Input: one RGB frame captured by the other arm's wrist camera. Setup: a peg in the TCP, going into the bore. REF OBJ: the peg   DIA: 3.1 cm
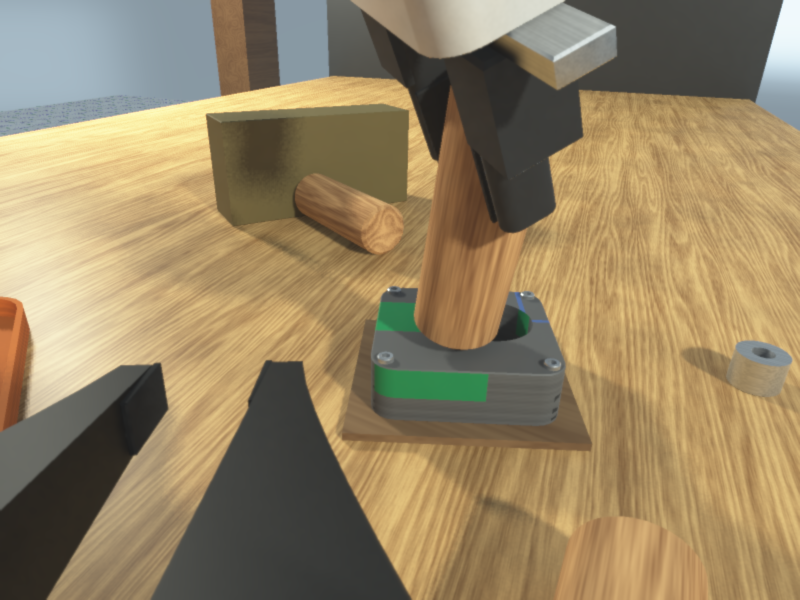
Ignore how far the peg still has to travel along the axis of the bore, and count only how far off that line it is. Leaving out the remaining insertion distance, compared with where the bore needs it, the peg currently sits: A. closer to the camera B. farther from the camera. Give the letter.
A

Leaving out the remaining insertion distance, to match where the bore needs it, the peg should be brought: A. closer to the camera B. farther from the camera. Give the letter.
B

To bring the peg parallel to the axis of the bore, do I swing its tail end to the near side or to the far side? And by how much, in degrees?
Far side, 12°

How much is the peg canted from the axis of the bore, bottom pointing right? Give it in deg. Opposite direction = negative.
-7

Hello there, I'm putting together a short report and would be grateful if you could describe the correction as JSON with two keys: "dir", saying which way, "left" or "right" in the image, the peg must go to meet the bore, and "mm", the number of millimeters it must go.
{"dir": "right", "mm": 12.8}

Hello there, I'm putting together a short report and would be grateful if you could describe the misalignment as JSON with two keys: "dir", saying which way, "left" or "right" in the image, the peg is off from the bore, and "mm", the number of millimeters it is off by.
{"dir": "left", "mm": 12.8}
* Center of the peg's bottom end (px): (455, 323)
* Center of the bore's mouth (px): (489, 320)
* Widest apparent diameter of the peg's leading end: 74 px
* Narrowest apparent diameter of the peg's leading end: 47 px
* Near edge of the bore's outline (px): (489, 340)
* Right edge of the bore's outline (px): (532, 323)
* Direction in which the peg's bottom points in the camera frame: [-0.11, 0.77, 0.63]
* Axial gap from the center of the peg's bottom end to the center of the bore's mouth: 5.9 mm
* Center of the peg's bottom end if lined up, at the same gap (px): (491, 306)
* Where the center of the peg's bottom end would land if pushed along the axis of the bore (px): (454, 337)
